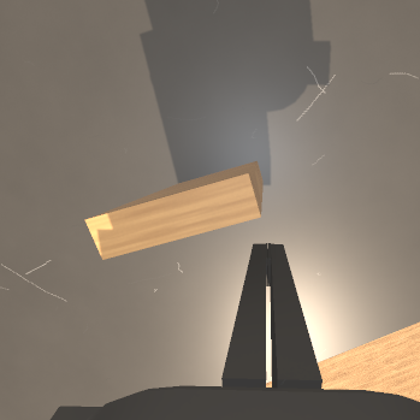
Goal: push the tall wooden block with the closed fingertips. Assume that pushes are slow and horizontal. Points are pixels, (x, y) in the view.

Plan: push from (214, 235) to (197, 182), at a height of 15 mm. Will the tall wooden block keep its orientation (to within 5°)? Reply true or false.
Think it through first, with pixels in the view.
In the view, it goes mostly up.
The center of mass is at (204, 194). Projected to the push's height, it's at (217, 185).
The push's line passes left of the center of mass.
Pushing up, left of the center of mass, turns it clockwise.
Answer: false
